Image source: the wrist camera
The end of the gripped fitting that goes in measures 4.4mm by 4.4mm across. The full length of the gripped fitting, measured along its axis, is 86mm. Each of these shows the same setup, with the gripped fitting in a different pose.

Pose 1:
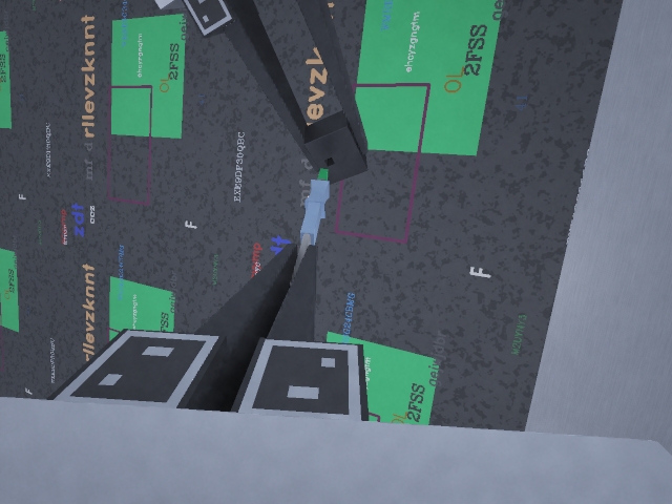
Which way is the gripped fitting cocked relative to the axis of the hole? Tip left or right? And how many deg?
Right, 8 degrees
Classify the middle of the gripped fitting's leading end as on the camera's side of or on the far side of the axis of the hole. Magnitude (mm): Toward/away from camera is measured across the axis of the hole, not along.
Camera's side, 1 mm
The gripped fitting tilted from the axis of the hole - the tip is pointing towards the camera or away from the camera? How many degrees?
Away, 4 degrees

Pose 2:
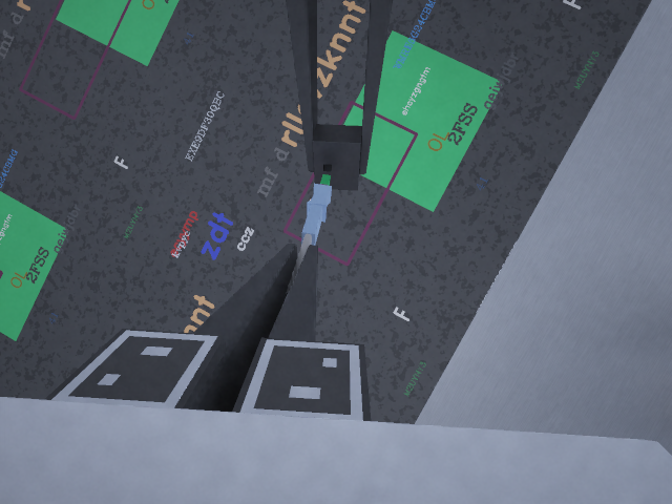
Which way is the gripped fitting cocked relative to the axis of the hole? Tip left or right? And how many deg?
Right, 4 degrees
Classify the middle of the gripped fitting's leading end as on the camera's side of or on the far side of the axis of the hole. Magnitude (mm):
Far side, 3 mm
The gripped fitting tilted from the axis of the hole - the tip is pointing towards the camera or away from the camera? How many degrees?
Away, 6 degrees

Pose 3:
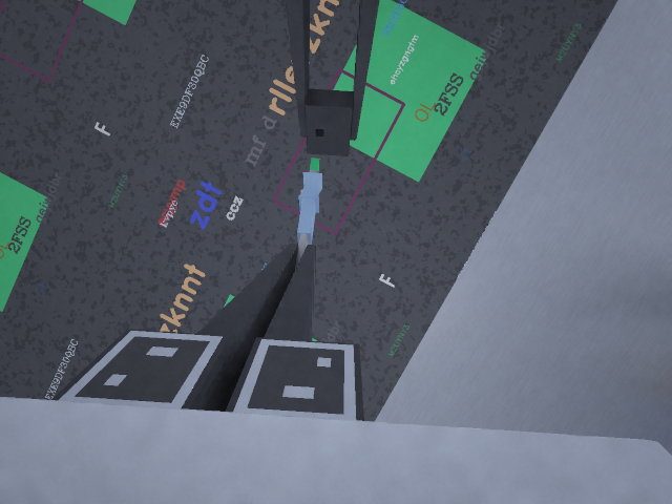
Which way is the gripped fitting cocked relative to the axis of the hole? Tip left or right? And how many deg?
0 degrees
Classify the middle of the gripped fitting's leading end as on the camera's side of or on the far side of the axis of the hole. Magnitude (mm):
0 mm
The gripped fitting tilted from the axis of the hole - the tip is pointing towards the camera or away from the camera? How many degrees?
0 degrees

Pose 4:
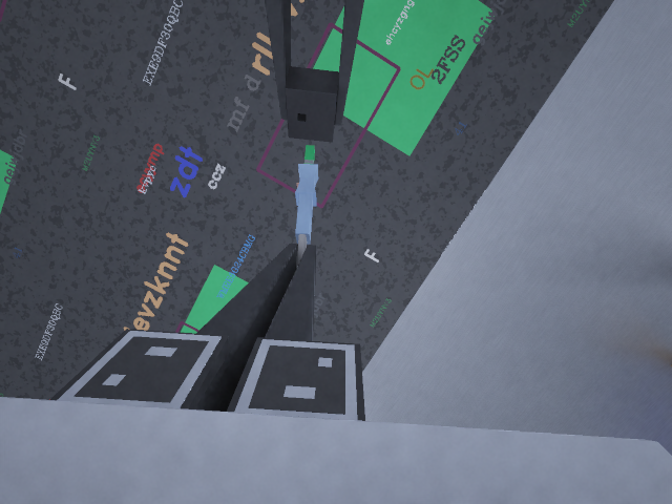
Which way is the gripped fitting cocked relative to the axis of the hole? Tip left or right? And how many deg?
Left, 2 degrees

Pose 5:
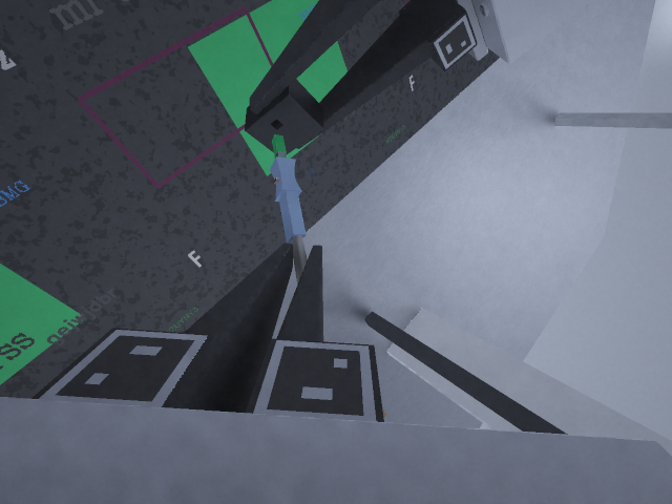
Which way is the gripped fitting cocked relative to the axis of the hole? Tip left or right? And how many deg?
Left, 10 degrees
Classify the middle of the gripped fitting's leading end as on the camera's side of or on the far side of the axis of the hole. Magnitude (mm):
Camera's side, 2 mm
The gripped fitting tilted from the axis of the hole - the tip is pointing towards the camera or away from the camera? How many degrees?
Towards, 8 degrees

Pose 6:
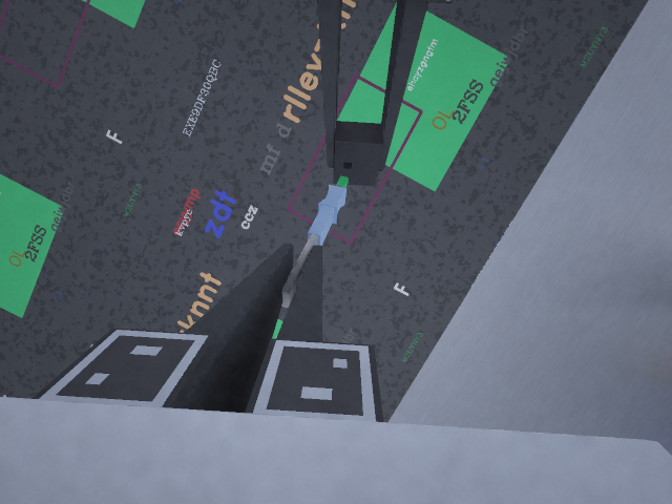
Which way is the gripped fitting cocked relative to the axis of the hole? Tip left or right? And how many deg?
Right, 13 degrees
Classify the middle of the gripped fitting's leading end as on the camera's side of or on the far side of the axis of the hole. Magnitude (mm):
0 mm
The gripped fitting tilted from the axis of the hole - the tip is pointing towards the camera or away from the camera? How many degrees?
Away, 13 degrees

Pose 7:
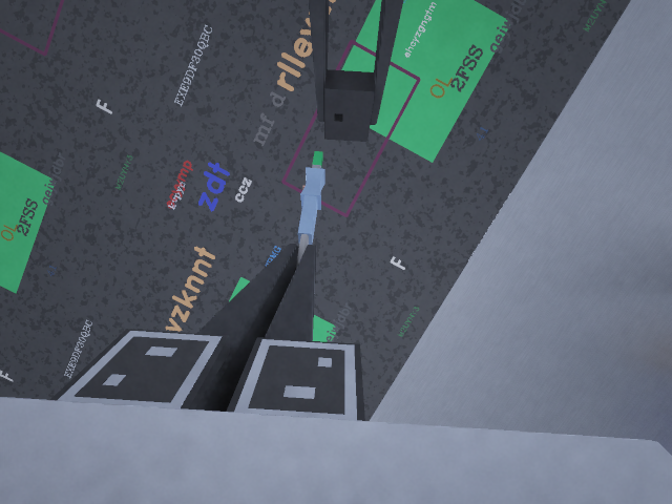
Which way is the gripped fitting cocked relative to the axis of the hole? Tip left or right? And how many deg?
Right, 2 degrees
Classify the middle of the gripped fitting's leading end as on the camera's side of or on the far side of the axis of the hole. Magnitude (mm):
Far side, 4 mm
